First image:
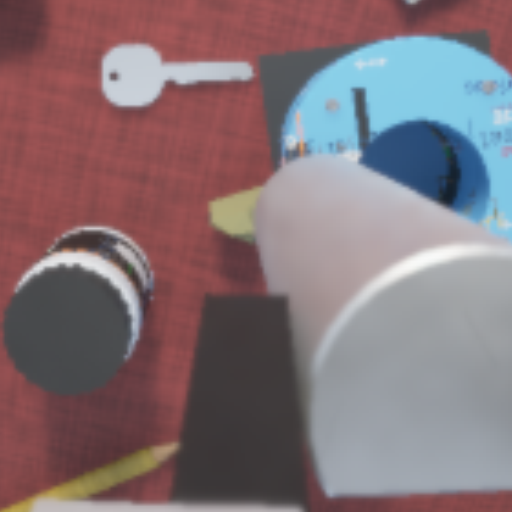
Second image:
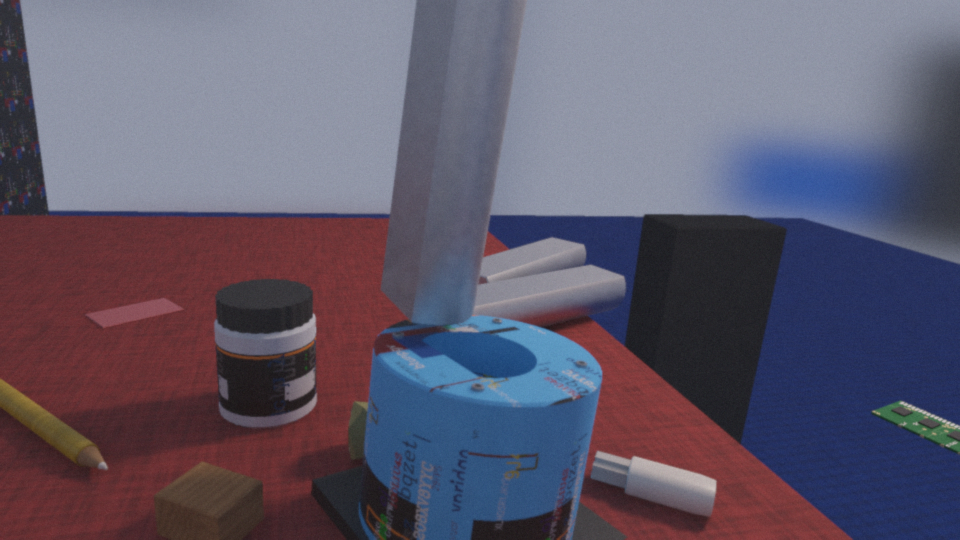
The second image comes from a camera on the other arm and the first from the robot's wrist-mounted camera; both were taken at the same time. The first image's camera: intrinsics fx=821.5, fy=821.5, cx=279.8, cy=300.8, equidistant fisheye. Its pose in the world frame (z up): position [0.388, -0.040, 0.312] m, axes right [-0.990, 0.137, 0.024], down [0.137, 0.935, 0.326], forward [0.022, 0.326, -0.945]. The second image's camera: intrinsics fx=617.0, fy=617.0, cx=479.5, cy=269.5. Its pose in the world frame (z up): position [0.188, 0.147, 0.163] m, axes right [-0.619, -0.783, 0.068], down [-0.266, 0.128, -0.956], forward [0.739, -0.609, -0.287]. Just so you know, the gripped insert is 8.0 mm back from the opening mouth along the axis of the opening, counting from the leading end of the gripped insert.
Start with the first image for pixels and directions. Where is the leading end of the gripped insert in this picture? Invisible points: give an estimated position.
(322, 222)
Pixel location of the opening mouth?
(421, 190)
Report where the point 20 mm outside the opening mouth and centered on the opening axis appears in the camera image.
(434, 199)
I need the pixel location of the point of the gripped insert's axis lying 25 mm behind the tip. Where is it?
(333, 236)
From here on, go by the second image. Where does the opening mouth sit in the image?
(477, 352)
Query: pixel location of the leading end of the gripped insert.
(422, 306)
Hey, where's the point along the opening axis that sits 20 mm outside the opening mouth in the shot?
(484, 300)
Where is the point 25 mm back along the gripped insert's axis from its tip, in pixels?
(431, 245)
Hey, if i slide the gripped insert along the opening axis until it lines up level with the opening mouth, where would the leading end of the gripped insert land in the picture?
(420, 325)
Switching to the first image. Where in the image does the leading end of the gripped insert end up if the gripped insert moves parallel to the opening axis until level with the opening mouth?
(320, 218)
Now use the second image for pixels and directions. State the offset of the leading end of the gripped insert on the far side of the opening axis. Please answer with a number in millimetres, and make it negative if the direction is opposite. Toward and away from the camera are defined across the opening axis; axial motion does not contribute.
22.2
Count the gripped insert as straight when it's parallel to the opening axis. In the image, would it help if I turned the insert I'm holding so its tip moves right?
Yes
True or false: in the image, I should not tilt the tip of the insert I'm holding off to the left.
True
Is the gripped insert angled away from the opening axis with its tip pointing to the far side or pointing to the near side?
Far side
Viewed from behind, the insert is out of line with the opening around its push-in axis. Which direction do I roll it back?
Counterclockwise
